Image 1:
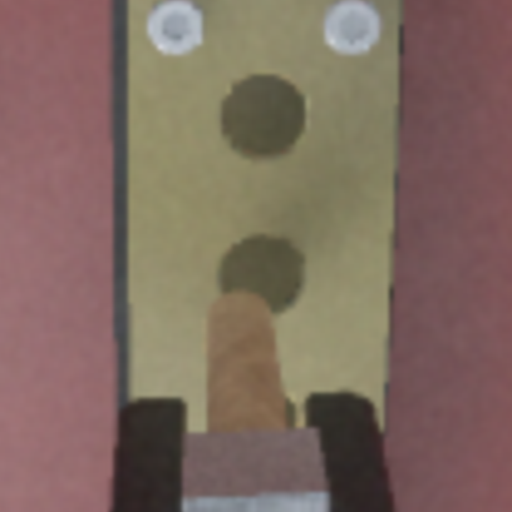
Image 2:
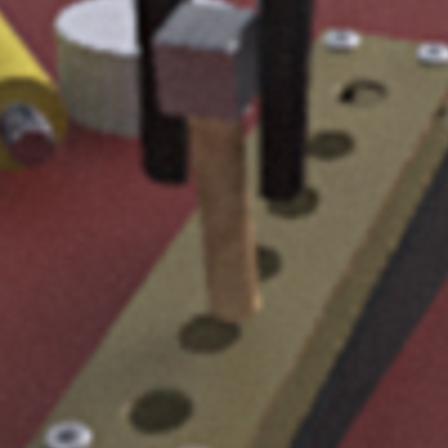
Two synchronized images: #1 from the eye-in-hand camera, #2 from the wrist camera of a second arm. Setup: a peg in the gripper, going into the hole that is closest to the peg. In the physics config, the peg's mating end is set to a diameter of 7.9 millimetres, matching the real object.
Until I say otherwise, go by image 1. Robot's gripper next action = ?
Shift the peg 3 mm to the right and 5 mm toward the viewer. Then slide it straight in.

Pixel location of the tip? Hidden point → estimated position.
[239, 321]

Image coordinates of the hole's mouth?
[262, 275]

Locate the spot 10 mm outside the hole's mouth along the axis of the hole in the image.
[266, 306]

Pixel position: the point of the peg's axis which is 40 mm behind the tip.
[252, 488]

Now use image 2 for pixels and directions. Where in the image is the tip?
[234, 308]

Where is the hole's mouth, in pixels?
[207, 333]

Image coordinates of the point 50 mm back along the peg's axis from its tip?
[207, 37]

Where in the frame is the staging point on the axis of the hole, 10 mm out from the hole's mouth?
[202, 283]

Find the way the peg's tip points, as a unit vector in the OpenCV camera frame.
[-0.04, 0.81, 0.59]

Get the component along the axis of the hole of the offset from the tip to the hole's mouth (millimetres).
2 mm

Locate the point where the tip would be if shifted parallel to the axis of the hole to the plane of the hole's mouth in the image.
[235, 316]

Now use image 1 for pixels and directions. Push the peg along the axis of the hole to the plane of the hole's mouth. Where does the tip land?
[238, 315]

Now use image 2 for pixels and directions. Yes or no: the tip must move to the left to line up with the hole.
Yes
